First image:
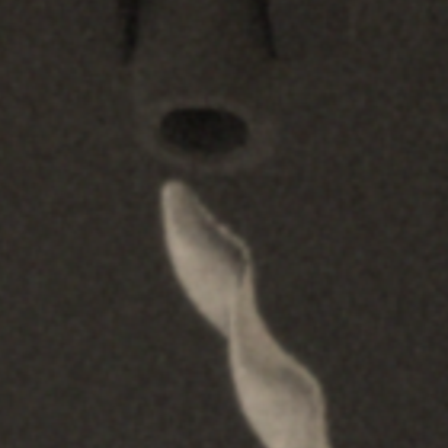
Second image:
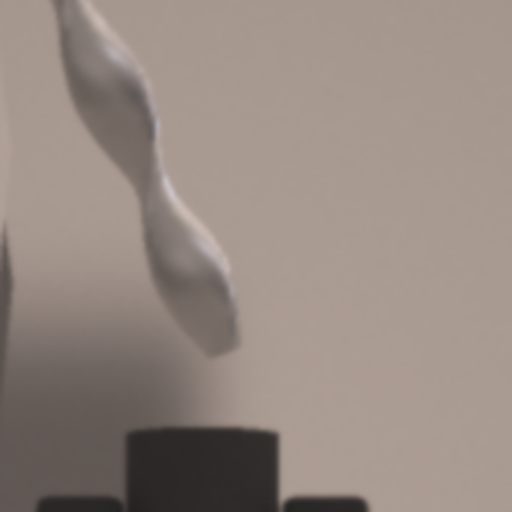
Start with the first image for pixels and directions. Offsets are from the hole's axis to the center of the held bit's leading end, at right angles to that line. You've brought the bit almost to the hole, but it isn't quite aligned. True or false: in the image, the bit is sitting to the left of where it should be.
True

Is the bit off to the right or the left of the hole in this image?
The left

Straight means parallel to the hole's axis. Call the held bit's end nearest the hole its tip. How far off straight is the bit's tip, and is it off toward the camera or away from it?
18°, away from the camera

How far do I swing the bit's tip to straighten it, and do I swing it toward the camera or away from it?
18°, toward the camera

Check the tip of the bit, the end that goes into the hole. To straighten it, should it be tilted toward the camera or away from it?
Toward the camera

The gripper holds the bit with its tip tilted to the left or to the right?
The tip is tilted to the left.

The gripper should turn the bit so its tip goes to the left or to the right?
So the tip goes to the right.

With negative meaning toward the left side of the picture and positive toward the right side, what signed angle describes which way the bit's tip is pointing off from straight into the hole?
-21°
